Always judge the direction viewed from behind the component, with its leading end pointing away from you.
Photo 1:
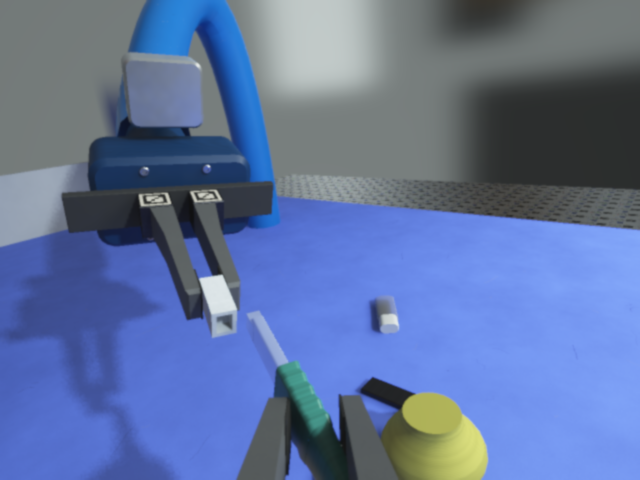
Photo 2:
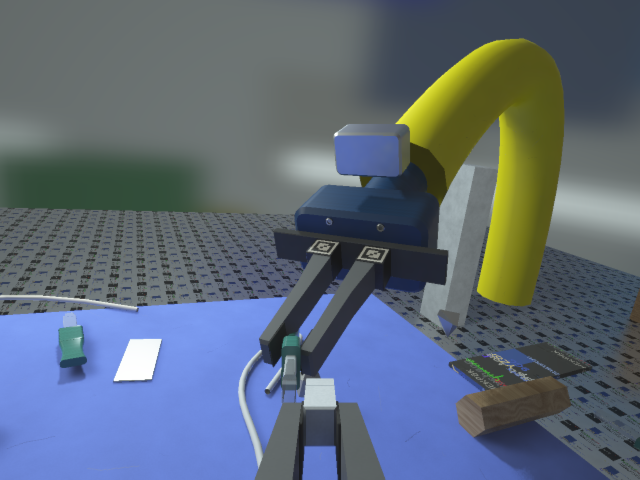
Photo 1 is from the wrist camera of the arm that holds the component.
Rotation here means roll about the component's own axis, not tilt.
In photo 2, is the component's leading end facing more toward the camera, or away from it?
Toward

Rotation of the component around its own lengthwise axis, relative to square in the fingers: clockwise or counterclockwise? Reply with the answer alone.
Clockwise
